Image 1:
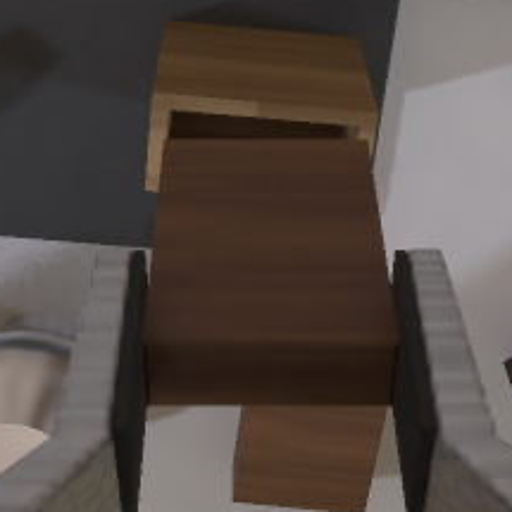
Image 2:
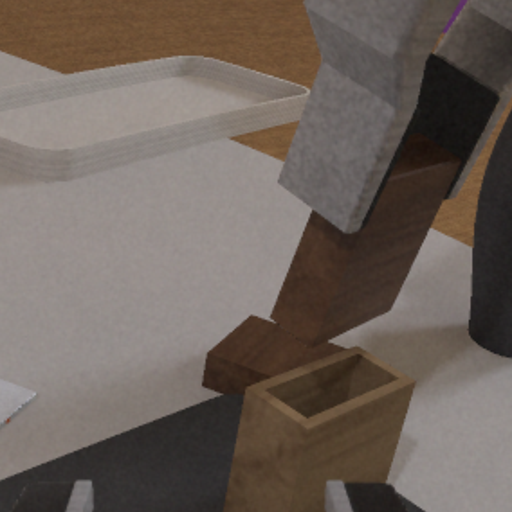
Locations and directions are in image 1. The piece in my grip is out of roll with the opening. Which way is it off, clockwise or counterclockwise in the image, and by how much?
Counterclockwise, by 6°.

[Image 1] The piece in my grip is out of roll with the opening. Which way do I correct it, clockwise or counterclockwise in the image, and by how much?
Clockwise, by 6°.

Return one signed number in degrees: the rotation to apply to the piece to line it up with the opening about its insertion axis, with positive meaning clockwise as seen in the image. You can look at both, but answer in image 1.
6

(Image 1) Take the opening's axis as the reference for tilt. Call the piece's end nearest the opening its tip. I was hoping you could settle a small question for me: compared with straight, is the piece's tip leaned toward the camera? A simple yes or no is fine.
Yes

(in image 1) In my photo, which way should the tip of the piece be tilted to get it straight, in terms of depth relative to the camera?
Away from the camera

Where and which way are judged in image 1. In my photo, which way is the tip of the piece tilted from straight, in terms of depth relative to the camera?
Toward the camera

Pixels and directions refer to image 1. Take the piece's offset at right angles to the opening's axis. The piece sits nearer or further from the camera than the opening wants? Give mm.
Nearer, 5 mm.

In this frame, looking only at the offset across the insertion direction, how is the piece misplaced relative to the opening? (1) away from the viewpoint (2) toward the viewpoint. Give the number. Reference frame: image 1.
2

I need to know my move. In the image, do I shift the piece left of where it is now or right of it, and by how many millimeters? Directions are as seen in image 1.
Left of it, 1 mm

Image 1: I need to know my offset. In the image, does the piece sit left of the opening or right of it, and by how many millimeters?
Right of it, 1 mm
